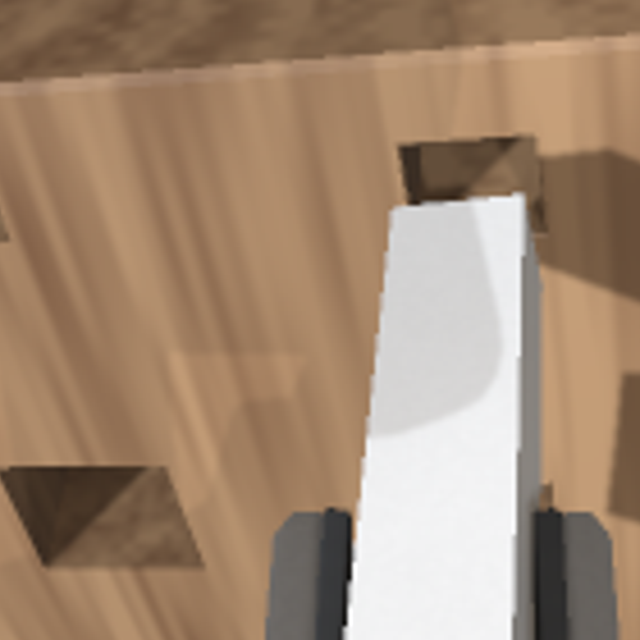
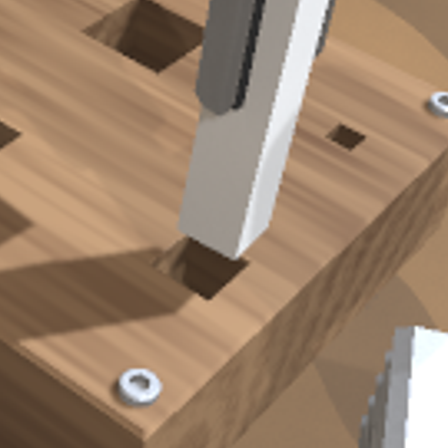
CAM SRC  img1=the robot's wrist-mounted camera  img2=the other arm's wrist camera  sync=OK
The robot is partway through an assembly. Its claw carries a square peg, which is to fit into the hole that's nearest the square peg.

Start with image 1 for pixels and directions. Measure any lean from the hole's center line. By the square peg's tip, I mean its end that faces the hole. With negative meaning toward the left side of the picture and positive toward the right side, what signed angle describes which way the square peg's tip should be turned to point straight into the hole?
-2°
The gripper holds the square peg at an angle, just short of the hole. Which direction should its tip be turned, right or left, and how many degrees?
Left, 2 degrees
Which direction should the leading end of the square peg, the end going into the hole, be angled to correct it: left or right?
left
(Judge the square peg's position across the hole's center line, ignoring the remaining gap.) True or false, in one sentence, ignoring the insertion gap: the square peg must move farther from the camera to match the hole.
True, it must move farther from the camera.
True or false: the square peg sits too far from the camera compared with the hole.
False
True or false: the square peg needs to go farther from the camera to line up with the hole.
True
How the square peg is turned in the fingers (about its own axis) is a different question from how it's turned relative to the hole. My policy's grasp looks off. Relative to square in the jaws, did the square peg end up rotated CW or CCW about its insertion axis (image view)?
CCW
